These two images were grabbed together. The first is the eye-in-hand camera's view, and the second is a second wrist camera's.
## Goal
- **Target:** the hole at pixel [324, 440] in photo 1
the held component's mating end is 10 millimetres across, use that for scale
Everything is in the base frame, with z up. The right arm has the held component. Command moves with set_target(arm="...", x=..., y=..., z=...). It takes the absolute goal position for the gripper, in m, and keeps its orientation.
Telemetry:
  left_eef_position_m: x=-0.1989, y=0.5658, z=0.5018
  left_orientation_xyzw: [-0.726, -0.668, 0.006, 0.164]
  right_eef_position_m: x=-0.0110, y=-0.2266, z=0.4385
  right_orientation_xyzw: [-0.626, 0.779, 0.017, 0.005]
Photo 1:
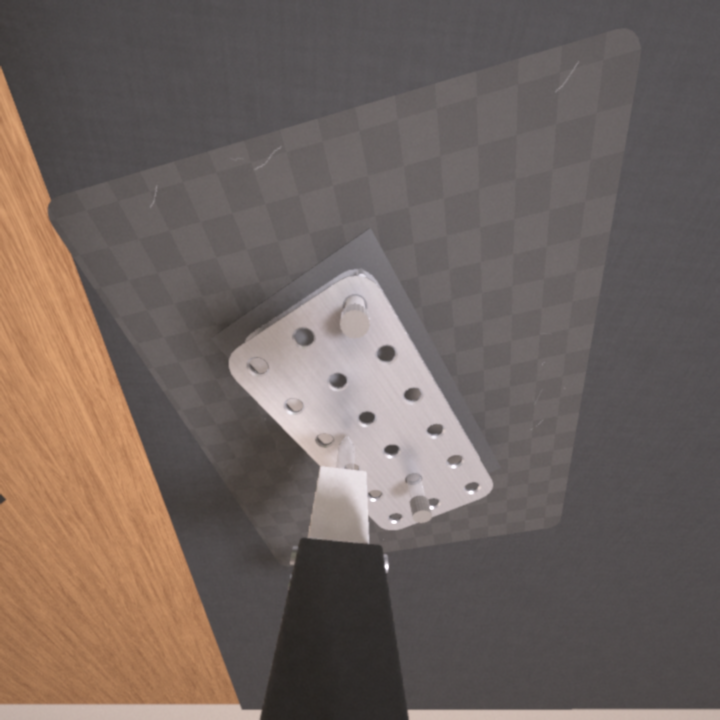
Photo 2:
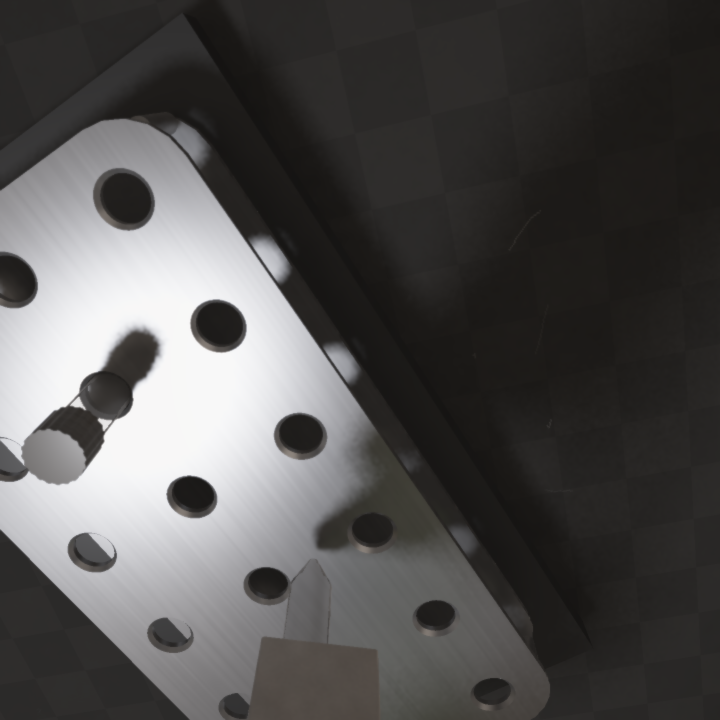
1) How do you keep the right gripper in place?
set_target(arm="right", x=-0.0110, y=-0.2266, z=0.4385)

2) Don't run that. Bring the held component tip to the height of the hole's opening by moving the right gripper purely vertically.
set_target(arm="right", x=-0.0110, y=-0.2266, z=0.4344)

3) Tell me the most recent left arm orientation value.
[-0.726, -0.668, 0.006, 0.164]
